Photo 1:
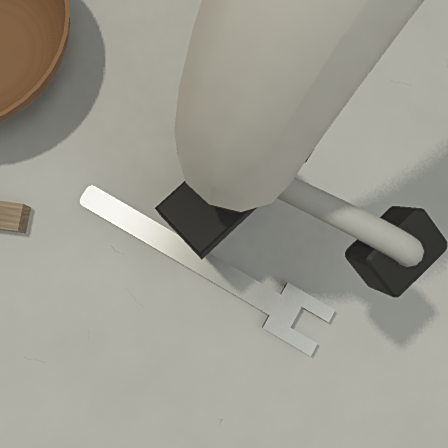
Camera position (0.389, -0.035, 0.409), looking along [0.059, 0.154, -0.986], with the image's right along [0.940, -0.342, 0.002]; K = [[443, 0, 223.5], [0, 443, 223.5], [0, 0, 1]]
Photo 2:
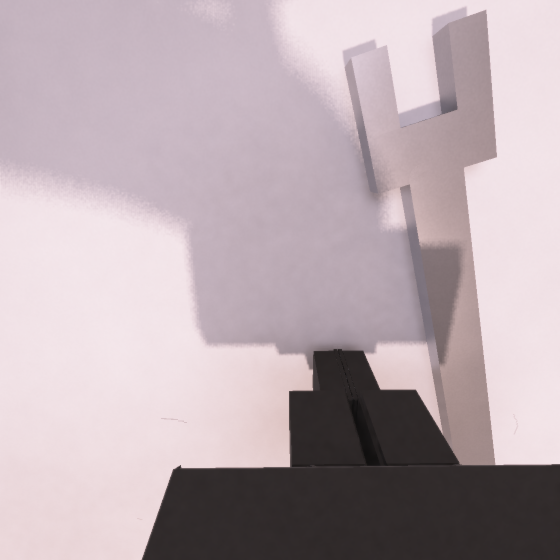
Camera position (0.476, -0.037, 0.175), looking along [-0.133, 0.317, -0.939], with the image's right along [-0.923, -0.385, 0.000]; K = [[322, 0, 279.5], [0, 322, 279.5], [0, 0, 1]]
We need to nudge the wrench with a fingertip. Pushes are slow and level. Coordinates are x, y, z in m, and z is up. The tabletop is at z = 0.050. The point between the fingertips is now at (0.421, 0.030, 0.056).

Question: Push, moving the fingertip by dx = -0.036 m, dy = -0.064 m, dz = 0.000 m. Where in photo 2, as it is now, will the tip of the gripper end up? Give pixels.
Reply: (492, 268)

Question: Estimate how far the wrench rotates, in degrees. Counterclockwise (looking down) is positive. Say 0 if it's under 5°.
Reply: -15
